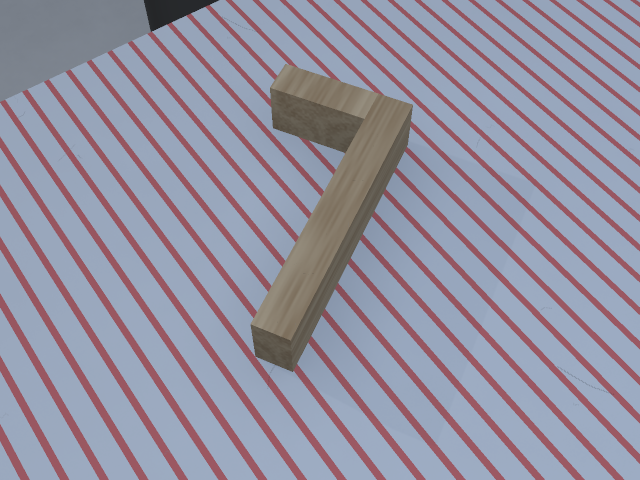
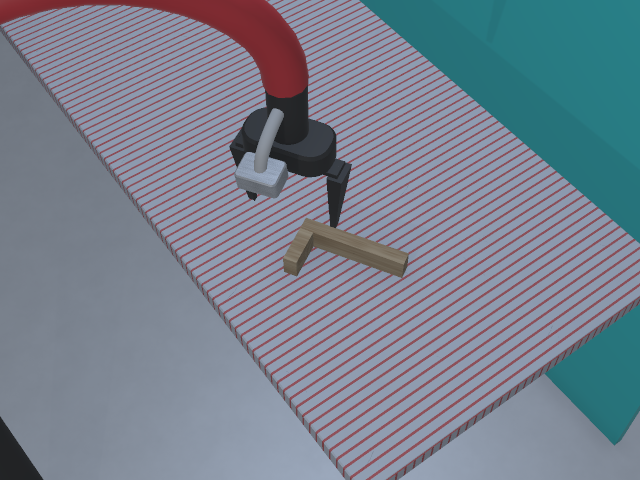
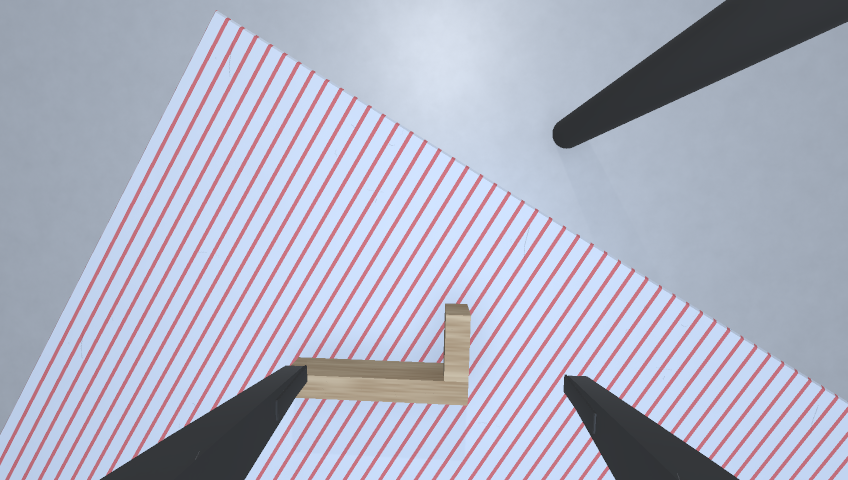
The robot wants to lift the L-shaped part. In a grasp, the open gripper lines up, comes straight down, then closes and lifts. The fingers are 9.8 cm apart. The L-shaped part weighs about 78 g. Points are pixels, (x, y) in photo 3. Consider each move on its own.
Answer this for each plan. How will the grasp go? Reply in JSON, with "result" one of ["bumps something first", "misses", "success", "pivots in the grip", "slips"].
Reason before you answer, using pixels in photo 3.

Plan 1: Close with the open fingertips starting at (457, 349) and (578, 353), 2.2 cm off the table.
Way in: a finger hits the L-shaped part at (457, 350).
Answer: {"result": "bumps something first"}

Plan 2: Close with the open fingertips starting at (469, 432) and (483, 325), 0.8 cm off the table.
Way in: clear.
Between the pads: nothing. They close 0.5 cm to the side of it.
Answer: {"result": "misses"}

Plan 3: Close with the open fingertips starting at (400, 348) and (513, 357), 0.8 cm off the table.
Way in: clear.
The fingers overlap it by 2.5 cm from their tips.
Width at the pads: 1.9 cm
Once gripped, the pads press on it head-on.
Weight: about 78 g
Center of mass: (398, 369), 5.0 cm horizontally from the middle of where it's gripped
The pads can hold that.
Answer: {"result": "success"}

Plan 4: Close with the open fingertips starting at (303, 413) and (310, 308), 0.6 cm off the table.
Way in: clear.
The fingers overlap it by 2.6 cm from their tips.
Width at the pads: 1.9 cm
Once gripped, the pads press on it head-on.
Weight: about 78 g
Center of mass: (398, 369), 8.4 cm horizontally from the middle of where it's gripped
The pads can hold that.
Answer: {"result": "success"}

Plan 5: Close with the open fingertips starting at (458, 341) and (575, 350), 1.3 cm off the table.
Way in: a finger hits the L-shaped part at (460, 347).
Answer: {"result": "bumps something first"}
